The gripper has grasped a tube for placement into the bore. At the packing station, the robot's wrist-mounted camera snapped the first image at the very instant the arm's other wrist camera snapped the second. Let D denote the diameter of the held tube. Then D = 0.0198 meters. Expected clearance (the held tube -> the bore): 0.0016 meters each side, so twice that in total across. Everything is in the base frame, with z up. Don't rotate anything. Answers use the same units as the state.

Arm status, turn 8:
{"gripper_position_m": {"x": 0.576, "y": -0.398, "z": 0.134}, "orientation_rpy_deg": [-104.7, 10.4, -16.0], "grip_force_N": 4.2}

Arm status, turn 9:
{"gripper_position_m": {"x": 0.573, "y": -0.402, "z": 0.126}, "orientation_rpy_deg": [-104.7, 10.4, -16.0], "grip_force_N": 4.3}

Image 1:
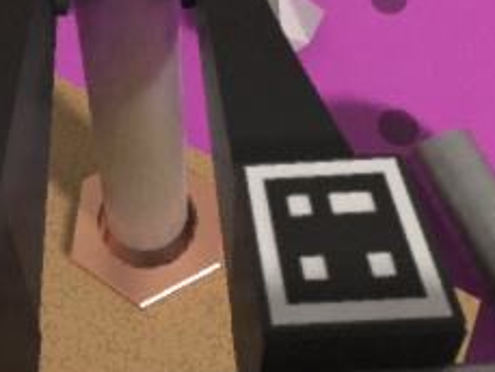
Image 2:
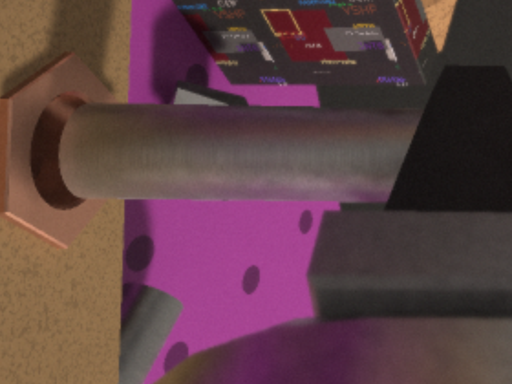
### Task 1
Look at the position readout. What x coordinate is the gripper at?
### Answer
0.573 m
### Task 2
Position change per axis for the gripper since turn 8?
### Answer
{"x": -0.003, "y": -0.004, "z": -0.008}
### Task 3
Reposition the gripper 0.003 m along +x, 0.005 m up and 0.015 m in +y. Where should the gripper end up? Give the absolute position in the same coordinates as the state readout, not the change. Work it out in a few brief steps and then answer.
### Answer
Now at {"x": 0.573, "y": -0.402, "z": 0.126}
Move by {"x": 0.003, "y": 0.015, "z": 0.005}
x: 0.573 + 0.003 = 0.576
y: -0.402 + 0.015 = -0.387
z: 0.126 + 0.005 = 0.131
Answer: {"x": 0.576, "y": -0.387, "z": 0.131}
